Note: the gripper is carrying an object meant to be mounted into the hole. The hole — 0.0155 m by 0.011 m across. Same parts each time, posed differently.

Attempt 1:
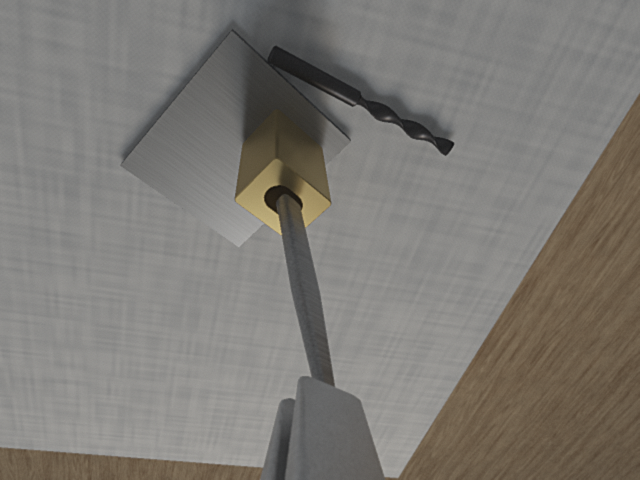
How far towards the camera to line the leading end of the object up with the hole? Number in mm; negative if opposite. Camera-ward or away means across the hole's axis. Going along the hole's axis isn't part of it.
-2
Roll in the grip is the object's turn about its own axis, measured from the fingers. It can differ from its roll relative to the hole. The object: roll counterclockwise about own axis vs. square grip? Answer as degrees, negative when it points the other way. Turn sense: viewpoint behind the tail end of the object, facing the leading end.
-14
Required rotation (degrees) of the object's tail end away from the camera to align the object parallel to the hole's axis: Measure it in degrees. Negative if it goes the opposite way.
-5
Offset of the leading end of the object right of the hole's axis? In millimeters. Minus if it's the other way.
1
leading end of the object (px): (287, 199)
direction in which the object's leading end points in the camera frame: [-0.16, -0.64, 0.75]

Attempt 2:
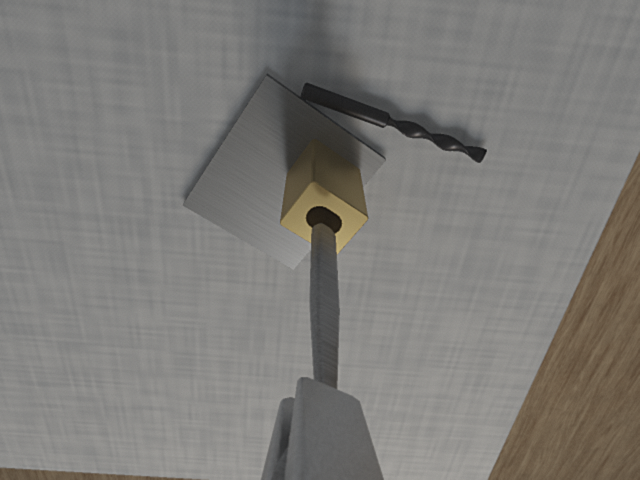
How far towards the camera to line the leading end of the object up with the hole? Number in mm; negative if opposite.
-3
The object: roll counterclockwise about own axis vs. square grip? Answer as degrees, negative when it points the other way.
-5
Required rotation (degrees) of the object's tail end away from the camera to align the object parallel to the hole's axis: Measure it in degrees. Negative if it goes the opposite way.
0
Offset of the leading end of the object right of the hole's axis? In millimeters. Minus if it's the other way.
0
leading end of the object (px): (323, 228)
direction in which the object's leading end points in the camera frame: [0.00, -0.52, 0.85]

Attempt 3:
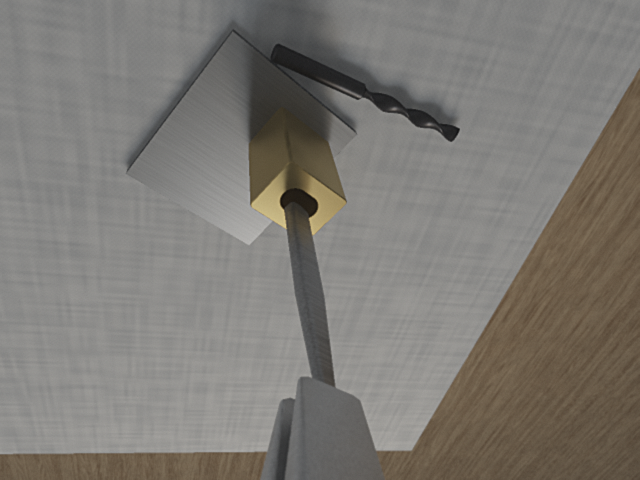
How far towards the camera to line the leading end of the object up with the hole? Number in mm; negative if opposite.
1
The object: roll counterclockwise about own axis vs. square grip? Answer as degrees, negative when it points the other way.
-11
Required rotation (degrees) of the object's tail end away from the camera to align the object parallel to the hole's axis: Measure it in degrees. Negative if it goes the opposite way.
0
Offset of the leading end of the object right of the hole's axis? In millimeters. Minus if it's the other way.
-2
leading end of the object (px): (295, 207)
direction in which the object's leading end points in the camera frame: [-0.13, -0.61, 0.78]

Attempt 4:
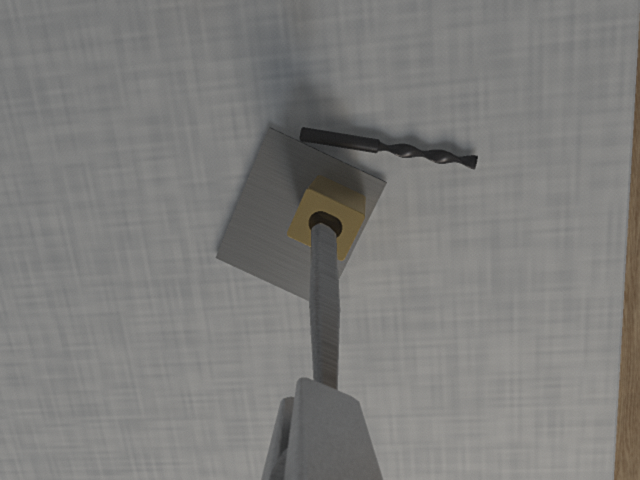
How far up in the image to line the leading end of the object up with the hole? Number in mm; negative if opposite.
-6
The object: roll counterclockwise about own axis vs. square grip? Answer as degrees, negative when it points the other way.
0
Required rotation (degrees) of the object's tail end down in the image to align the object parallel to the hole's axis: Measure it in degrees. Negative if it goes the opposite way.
-17
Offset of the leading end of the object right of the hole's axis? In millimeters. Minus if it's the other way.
2
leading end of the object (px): (323, 228)
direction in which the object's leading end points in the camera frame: [0.00, -0.52, 0.85]

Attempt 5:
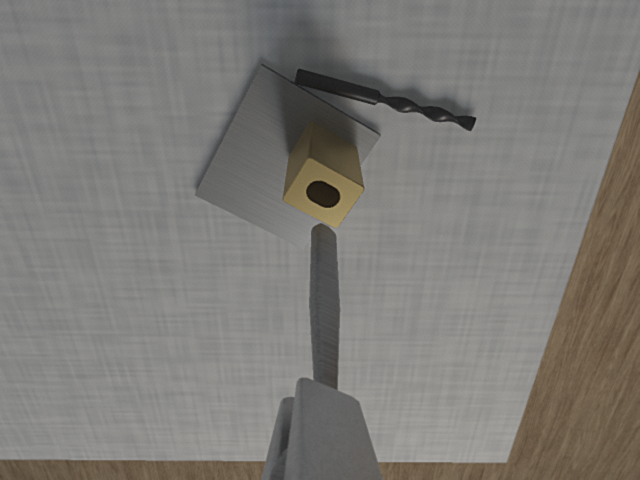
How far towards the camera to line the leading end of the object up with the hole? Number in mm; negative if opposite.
0
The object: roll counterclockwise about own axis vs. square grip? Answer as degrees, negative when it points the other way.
0
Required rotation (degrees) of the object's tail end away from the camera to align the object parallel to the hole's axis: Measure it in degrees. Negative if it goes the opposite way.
0
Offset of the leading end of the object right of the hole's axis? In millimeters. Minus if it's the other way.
0
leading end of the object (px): (323, 228)
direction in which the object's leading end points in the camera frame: [0.00, -0.52, 0.85]

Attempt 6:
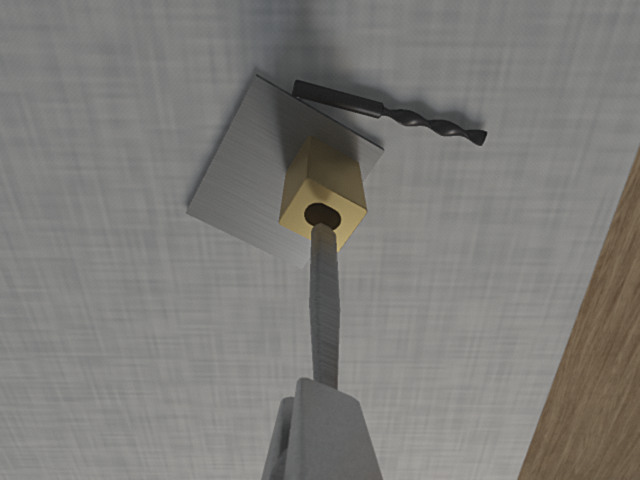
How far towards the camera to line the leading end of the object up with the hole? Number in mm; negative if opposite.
0
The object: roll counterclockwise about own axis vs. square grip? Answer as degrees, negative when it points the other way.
0
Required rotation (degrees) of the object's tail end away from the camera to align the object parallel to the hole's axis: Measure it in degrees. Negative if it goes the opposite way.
0
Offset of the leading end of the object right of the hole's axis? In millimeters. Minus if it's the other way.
0
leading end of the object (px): (323, 228)
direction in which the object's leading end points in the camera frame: [0.00, -0.52, 0.85]

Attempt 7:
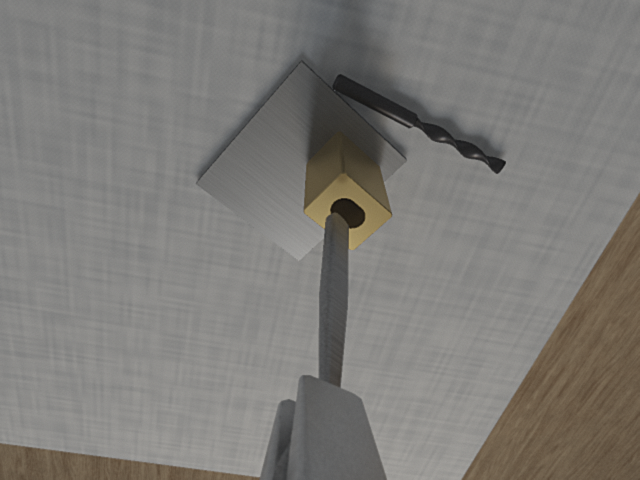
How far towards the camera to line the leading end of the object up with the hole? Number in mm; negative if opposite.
-5
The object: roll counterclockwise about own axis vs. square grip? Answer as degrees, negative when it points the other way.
-14
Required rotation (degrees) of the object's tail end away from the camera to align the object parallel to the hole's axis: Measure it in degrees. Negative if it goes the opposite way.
-2
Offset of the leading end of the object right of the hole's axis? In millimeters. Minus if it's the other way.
-4
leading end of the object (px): (337, 218)
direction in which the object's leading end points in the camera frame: [0.05, -0.56, 0.83]

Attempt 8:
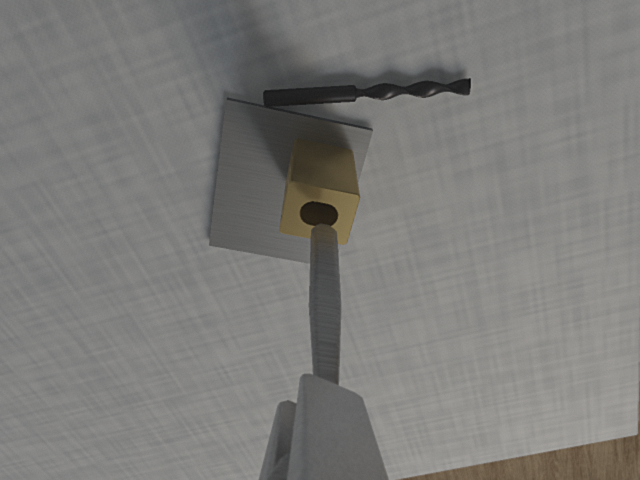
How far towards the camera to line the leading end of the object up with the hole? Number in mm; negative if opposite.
0
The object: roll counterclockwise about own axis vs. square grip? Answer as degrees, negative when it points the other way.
18
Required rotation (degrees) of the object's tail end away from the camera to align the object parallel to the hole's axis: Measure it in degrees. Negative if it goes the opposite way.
0
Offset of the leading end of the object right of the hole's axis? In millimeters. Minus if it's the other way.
2
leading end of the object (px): (324, 227)
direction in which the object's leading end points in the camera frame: [0.00, -0.52, 0.85]
